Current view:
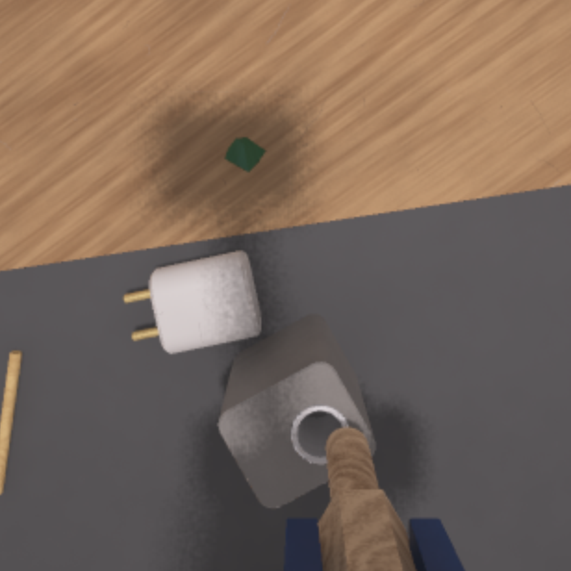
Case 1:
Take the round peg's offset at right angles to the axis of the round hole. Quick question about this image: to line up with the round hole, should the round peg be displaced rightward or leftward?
It should be displaced leftward.

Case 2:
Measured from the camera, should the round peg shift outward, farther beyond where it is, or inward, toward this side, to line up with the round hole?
Inward

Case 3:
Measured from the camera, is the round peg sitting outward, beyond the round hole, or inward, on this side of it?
Outward

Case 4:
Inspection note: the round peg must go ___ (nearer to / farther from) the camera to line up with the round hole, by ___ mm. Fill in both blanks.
Nearer to, 2.1 mm
